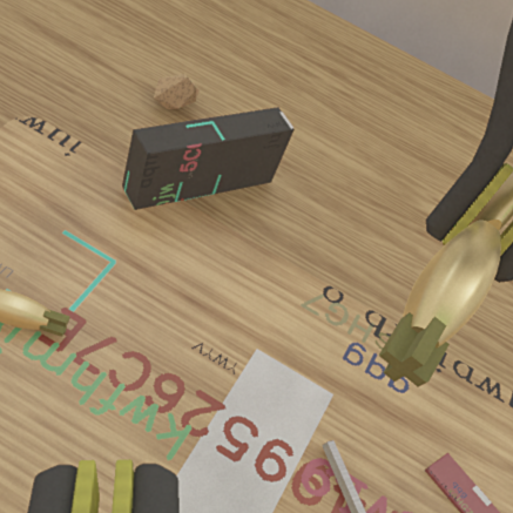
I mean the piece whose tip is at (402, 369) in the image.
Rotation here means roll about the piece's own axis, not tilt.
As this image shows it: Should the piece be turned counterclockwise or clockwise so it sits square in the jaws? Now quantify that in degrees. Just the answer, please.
7° counterclockwise
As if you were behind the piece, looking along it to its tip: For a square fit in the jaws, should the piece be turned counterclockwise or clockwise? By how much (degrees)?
7° clockwise
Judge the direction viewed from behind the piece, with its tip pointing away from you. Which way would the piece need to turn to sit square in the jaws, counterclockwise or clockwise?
Clockwise
